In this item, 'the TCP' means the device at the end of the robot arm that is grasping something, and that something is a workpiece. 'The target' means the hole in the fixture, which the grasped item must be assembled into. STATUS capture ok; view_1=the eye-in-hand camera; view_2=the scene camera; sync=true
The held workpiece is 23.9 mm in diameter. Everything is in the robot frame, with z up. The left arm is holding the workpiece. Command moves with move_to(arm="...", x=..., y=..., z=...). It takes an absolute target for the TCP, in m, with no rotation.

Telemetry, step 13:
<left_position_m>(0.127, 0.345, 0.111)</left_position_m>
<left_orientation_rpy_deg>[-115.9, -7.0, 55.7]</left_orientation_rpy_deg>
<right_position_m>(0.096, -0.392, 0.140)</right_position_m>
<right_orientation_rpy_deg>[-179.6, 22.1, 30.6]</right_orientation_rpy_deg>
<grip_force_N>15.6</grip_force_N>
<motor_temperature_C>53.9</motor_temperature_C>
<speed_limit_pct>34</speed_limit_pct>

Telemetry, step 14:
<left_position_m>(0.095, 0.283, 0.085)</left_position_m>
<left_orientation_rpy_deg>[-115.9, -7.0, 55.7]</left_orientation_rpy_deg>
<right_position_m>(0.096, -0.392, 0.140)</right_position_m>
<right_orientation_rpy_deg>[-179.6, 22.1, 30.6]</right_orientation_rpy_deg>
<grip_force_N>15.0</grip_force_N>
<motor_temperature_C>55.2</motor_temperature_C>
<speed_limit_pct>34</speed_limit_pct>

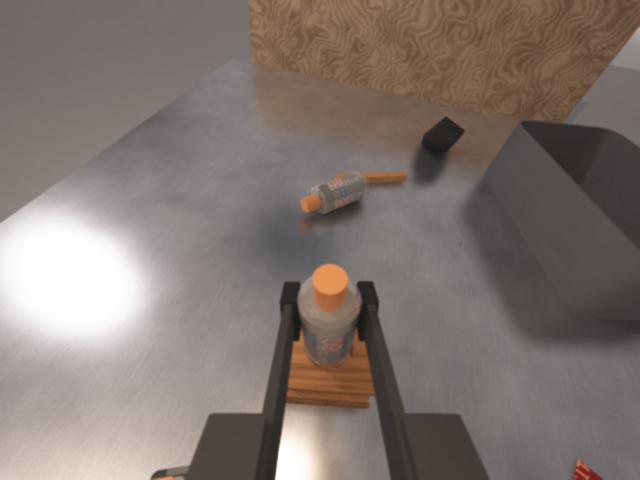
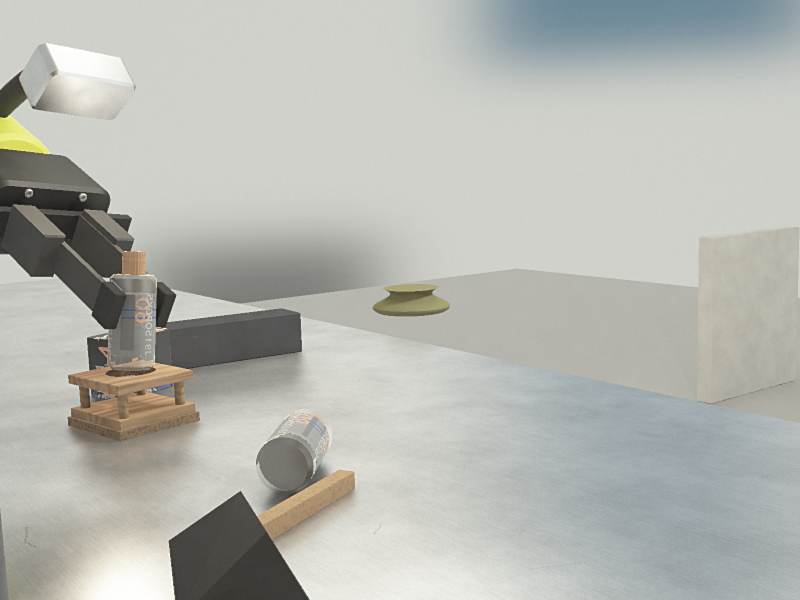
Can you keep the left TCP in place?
move_to(arm="left", x=0.095, y=0.283, z=0.085)
